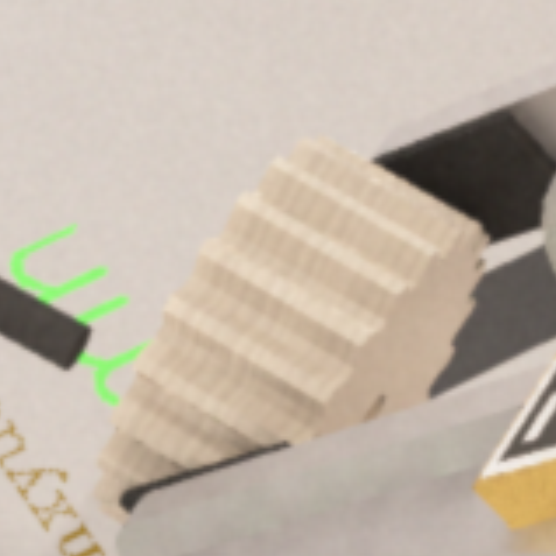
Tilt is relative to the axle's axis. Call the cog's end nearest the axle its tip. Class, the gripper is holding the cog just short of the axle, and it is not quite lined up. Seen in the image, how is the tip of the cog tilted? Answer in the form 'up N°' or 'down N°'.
up 2°

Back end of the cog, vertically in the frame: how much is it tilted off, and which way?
2°, down

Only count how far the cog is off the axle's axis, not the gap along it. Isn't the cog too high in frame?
Yes

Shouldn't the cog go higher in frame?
No
